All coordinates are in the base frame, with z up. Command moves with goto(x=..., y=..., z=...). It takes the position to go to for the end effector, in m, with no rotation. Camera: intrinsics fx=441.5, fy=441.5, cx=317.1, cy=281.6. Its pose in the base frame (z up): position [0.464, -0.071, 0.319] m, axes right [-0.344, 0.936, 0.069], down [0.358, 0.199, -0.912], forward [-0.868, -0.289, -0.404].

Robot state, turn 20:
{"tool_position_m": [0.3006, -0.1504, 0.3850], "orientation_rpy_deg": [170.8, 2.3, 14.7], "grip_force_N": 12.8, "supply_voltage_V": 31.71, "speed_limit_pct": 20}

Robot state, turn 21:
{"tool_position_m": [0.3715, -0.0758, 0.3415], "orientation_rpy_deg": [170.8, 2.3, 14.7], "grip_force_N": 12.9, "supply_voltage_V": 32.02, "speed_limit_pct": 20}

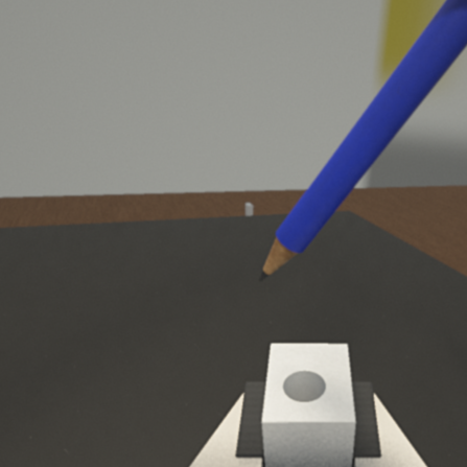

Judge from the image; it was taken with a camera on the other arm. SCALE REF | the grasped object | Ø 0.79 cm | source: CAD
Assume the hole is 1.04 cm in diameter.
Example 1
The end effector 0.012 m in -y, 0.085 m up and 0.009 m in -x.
goto(x=0.3625, y=-0.0878, z=0.4265)
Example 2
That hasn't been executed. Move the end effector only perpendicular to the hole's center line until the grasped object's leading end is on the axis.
goto(x=0.3833, y=-0.0592, z=0.3396)
